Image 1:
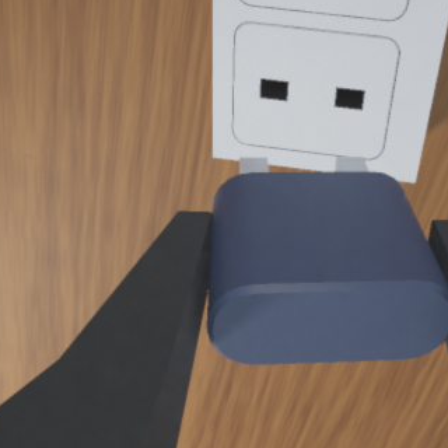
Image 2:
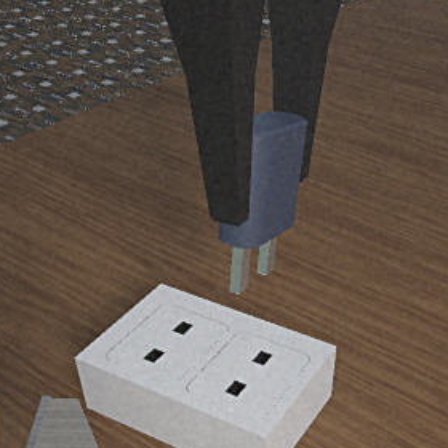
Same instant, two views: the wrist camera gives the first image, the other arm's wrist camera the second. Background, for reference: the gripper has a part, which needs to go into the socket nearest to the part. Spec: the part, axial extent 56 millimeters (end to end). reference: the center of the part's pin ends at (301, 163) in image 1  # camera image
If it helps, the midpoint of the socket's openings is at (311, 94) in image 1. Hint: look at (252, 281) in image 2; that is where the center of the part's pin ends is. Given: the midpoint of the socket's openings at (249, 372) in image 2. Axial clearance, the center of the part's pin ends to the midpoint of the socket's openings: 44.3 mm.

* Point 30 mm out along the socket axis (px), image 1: (298, 136)
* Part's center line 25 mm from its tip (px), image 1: (312, 221)
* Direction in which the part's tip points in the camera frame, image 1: [-0.08, -0.55, 0.83]
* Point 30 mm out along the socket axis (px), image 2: (248, 315)
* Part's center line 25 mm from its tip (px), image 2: (258, 215)
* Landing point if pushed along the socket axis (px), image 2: (252, 369)
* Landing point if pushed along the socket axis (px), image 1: (320, 95)
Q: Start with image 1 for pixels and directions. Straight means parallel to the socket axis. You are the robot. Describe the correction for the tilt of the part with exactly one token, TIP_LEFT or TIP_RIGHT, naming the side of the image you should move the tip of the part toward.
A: TIP_RIGHT
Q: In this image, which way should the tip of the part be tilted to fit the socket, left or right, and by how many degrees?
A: Right, 12 degrees
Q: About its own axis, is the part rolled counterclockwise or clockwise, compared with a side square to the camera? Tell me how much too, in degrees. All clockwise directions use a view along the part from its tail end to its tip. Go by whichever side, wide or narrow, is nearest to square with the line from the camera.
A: Clockwise, 12 degrees
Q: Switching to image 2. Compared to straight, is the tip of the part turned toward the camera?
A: Yes
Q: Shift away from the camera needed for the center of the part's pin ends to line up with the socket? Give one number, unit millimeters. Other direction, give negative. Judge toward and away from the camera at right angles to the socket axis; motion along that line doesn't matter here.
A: -2
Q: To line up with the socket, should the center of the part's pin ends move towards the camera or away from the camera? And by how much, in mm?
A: Towards, 2 mm
